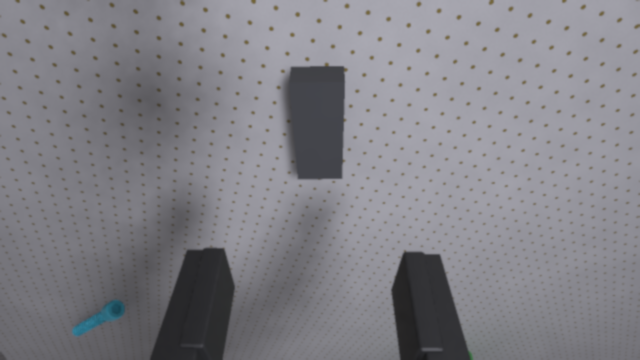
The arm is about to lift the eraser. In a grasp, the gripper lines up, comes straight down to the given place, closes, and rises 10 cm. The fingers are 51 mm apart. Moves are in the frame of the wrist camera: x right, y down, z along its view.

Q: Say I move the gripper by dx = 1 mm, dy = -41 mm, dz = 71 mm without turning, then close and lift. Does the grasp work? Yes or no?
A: Yes

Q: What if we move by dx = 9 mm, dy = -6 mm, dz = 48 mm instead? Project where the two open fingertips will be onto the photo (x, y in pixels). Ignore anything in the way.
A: (276, 228) and (394, 230)

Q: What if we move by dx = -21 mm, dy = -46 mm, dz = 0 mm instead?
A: (161, 119) and (327, 122)
